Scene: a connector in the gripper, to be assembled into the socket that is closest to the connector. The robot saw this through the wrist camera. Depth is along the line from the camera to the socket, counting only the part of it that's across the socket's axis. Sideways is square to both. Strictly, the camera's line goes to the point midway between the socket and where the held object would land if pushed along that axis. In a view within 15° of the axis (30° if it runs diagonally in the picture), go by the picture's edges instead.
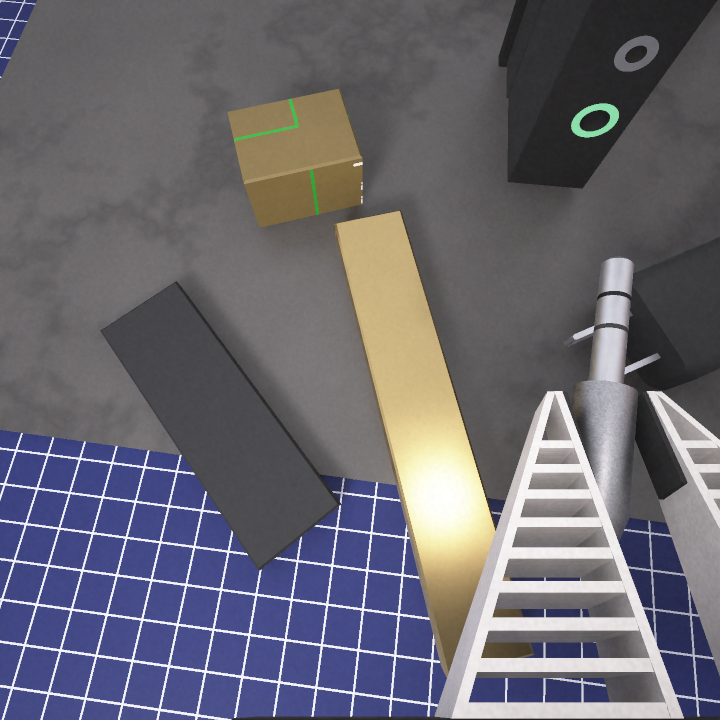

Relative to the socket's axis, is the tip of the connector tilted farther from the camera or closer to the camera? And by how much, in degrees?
5 degrees farther

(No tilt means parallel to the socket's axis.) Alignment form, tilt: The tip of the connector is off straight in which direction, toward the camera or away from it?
The tip is off straight by 5° away from the camera.

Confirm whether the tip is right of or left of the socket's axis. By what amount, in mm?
3.0 mm right

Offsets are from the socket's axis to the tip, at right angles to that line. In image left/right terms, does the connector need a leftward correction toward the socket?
Yes

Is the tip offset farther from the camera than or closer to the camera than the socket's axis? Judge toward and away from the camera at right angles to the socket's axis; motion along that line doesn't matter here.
closer

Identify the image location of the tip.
[617, 262]

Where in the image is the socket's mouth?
[594, 121]

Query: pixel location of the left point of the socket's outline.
[579, 125]

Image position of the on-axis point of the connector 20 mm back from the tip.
[609, 345]

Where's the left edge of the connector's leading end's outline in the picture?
[606, 262]

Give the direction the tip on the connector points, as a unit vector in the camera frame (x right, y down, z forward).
[0.25, -0.92, 0.29]

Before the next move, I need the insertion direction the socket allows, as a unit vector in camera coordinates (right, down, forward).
[0.10, -0.95, 0.29]

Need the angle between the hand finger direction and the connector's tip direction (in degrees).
24

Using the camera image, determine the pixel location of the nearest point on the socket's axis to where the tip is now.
[603, 274]

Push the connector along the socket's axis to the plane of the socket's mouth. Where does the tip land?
[607, 103]

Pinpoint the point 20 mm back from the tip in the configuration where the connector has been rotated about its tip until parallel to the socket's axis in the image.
[623, 347]
